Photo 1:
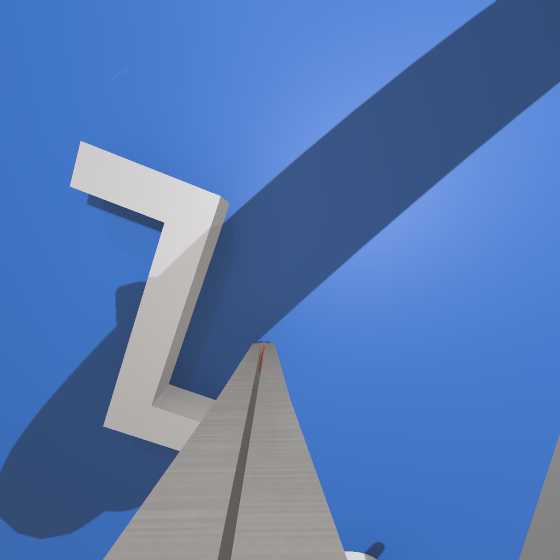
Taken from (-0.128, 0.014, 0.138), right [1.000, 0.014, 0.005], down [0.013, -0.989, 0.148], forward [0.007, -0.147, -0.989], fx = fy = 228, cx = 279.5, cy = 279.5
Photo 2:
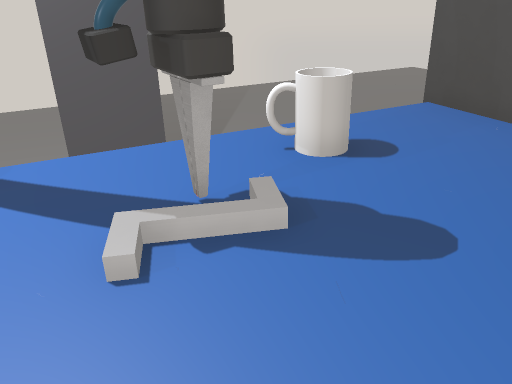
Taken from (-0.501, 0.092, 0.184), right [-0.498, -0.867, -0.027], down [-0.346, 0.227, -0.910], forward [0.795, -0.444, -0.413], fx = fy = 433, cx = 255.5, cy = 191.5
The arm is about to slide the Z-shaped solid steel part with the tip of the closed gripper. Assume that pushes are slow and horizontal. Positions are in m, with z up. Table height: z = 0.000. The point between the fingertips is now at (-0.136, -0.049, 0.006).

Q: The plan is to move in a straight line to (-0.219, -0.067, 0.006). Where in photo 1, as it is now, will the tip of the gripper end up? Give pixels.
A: (131, 375)

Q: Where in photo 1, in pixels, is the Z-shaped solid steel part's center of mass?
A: (166, 314)

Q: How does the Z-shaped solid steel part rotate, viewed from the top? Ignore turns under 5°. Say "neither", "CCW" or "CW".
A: CW

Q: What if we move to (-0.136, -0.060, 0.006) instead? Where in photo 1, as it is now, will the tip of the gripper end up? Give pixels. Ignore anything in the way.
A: (263, 365)

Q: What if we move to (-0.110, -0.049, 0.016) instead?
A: (309, 356)

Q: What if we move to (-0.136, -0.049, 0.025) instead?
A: (261, 364)
